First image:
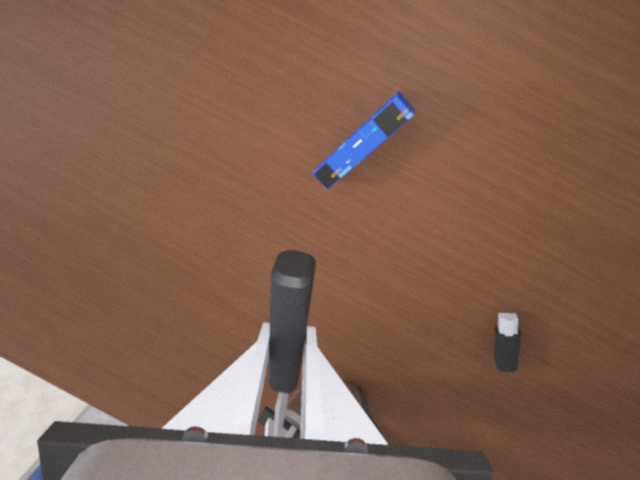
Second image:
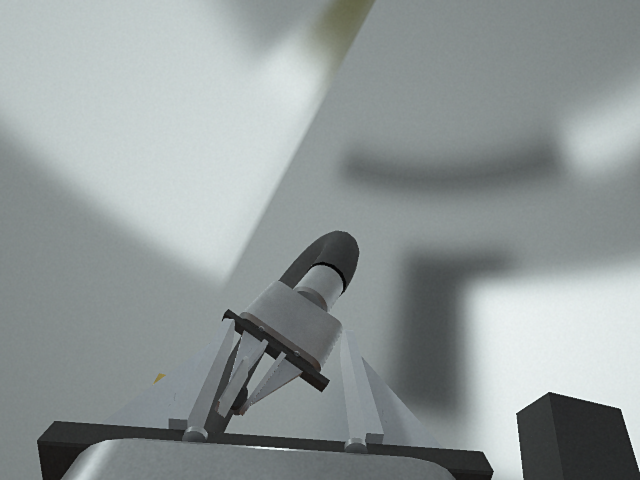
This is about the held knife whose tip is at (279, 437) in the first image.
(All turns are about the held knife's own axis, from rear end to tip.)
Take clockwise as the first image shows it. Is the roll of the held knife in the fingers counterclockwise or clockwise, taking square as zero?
Clockwise

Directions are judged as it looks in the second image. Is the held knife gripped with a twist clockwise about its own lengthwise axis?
No

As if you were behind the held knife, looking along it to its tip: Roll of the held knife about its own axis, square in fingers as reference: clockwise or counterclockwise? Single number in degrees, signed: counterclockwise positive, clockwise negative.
-7

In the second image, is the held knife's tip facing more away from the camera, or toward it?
Toward
